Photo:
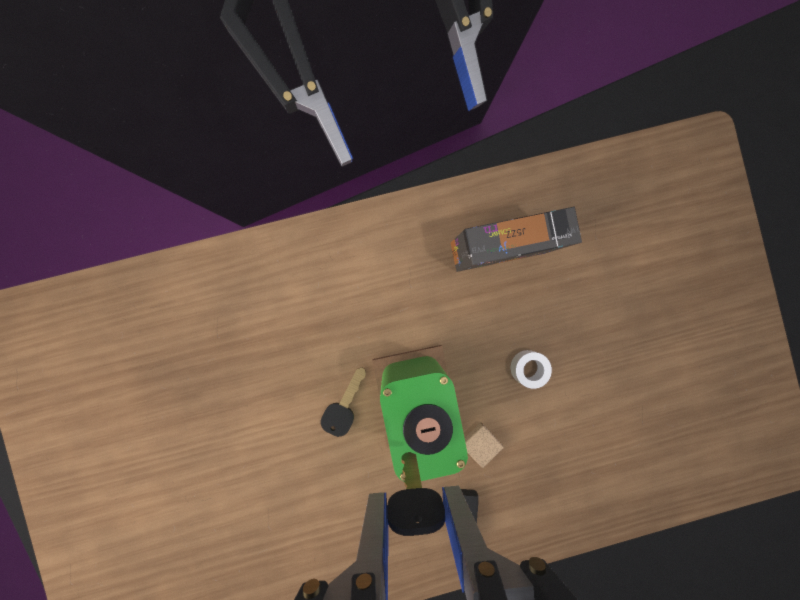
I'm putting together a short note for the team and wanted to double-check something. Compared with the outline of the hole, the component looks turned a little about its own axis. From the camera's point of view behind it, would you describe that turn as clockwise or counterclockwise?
Clockwise
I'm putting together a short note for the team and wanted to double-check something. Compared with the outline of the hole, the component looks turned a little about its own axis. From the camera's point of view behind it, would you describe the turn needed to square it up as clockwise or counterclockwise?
Counterclockwise
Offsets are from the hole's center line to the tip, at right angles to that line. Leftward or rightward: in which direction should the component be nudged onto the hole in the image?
Rightward
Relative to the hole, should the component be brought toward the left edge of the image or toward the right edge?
It should be brought toward the right edge.
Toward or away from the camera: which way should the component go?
Toward the camera
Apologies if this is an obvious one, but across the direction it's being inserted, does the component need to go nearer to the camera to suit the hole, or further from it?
nearer
